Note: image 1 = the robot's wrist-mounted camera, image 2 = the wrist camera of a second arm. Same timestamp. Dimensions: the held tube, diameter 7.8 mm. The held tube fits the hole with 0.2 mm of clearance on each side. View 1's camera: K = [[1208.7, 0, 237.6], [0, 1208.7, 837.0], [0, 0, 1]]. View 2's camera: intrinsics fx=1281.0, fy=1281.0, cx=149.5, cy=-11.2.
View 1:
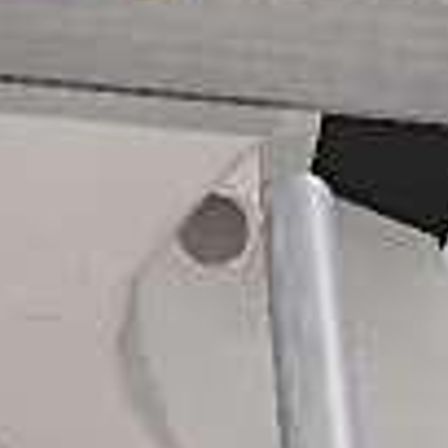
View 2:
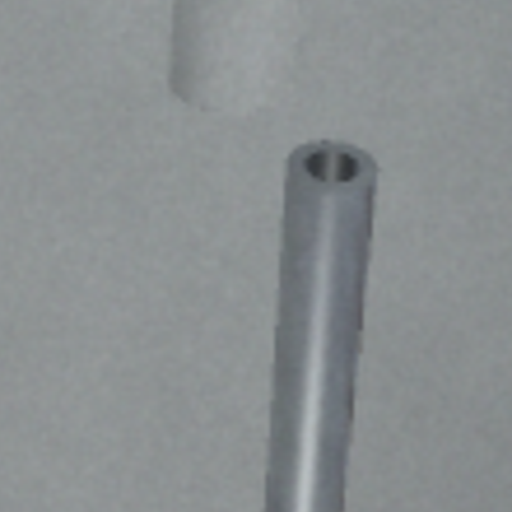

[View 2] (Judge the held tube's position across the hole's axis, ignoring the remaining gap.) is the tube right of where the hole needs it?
yes

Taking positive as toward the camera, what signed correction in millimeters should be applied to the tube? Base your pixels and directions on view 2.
-4 mm

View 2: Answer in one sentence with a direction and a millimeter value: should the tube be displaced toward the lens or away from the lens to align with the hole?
It should be displaced 4 mm away from the lens.

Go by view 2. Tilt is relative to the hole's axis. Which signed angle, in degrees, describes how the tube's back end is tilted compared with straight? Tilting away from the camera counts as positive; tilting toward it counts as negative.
+8°
